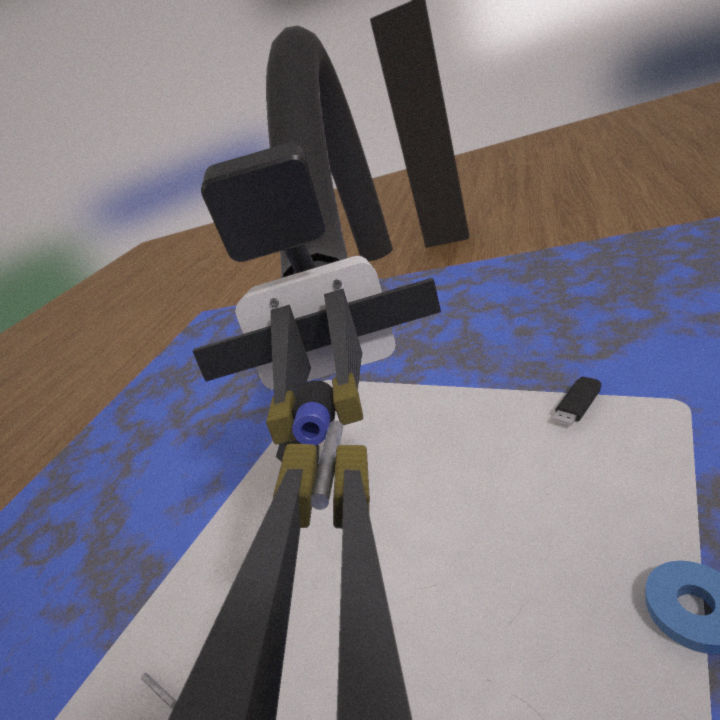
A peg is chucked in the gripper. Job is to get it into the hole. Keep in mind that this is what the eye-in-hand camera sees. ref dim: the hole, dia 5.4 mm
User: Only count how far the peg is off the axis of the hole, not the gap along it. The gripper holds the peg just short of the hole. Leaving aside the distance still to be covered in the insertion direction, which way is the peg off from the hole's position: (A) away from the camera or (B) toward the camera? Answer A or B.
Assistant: B
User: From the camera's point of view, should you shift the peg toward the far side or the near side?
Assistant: The far side
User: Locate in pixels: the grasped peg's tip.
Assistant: x=335, y=427
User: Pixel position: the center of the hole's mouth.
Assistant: x=310, y=430
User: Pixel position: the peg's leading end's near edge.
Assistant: x=337, y=420
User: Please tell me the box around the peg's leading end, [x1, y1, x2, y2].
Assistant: [328, 420, 343, 433]
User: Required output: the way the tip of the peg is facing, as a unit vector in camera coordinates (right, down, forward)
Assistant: [0.07, -0.35, 0.94]
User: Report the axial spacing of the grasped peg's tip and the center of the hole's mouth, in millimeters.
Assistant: 3 mm
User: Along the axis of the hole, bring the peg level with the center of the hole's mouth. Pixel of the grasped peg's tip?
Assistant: x=336, y=421
